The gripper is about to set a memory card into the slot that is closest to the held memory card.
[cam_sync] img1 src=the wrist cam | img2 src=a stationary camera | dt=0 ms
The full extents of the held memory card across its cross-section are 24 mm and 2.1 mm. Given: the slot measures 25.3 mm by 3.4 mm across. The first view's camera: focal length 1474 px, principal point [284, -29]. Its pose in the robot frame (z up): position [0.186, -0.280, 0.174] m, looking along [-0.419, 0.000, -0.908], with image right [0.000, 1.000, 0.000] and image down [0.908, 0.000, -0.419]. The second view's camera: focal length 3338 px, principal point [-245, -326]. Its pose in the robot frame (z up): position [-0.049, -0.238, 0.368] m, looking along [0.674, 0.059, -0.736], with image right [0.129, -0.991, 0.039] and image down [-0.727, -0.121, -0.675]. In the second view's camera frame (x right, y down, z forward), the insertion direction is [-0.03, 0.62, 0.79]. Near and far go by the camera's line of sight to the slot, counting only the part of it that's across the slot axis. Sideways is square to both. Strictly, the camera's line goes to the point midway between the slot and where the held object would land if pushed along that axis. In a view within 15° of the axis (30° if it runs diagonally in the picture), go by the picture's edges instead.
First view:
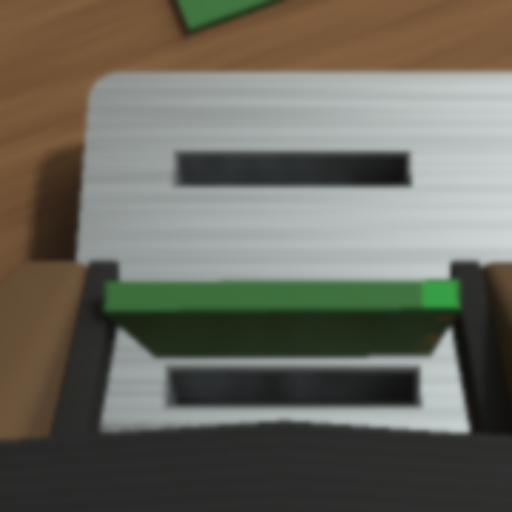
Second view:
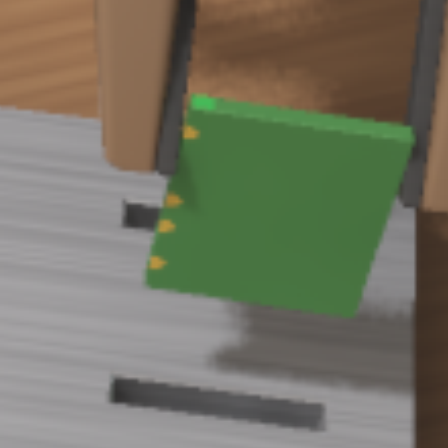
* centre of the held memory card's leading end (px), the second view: [248, 296]
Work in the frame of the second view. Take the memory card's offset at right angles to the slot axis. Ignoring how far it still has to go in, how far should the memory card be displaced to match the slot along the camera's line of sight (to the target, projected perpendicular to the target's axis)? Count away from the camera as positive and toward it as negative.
-2.0 mm
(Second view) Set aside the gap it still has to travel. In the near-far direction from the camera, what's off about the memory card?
It's too far from the camera.
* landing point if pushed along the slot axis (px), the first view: [291, 406]
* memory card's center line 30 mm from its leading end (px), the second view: [298, 128]
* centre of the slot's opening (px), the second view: [219, 401]
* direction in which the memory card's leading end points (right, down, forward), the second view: [-0.08, 0.73, 0.68]
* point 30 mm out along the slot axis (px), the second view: [256, 282]
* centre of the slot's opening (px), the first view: [292, 386]
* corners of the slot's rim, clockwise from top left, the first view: [169, 369], [416, 369], [417, 403], [167, 403]
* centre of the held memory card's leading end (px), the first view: [292, 345]
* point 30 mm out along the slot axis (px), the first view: [294, 299]
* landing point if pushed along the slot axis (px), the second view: [220, 386]
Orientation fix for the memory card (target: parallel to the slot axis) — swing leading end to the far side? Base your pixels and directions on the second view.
yes
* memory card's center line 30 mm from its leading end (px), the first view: [282, 299]
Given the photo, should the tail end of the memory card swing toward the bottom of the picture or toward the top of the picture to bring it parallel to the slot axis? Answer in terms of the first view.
up
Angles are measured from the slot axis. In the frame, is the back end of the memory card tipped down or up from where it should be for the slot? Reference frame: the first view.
down
